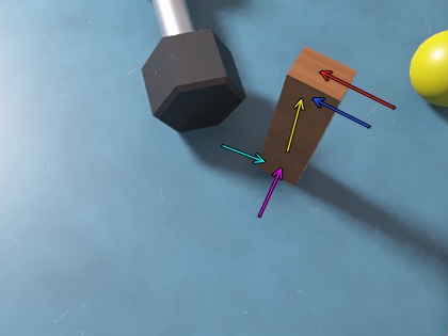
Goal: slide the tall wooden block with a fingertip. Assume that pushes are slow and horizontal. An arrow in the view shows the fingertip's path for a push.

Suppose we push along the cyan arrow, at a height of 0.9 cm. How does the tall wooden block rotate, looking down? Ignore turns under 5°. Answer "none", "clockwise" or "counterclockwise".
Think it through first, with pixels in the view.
The push goes from (222, 145) to (263, 161).
In the view, it goes mostly right.
The center of mass is at (299, 126). Projected to the push's height, it's at (285, 158).
The push's line passes below the center of mass.
Pushing right, below the center of mass, turns it counterclockwise.
Answer: counterclockwise
